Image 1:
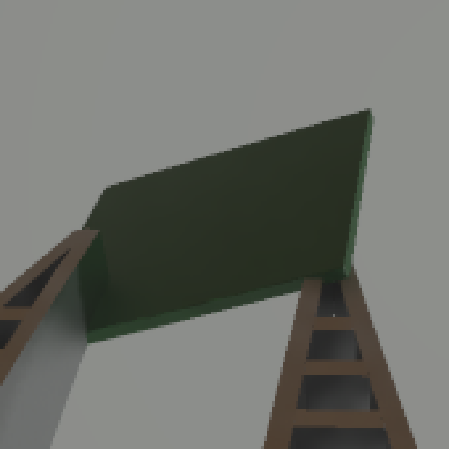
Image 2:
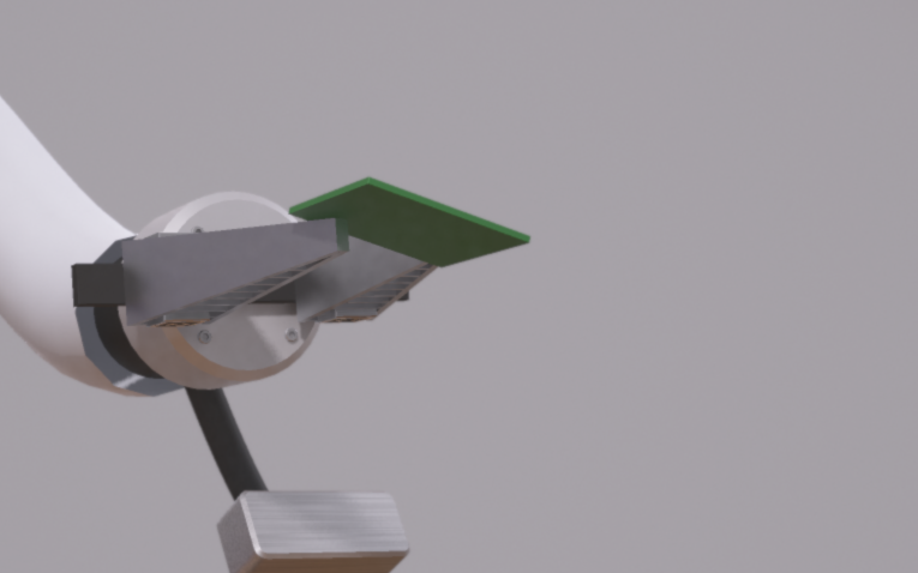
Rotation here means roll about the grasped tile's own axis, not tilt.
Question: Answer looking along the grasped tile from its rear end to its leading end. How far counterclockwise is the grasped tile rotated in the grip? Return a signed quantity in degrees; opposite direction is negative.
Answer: 17.7
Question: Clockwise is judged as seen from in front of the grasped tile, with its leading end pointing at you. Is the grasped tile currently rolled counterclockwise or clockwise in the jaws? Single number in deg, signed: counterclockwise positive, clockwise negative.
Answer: -17.7
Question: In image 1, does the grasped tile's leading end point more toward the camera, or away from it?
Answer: away
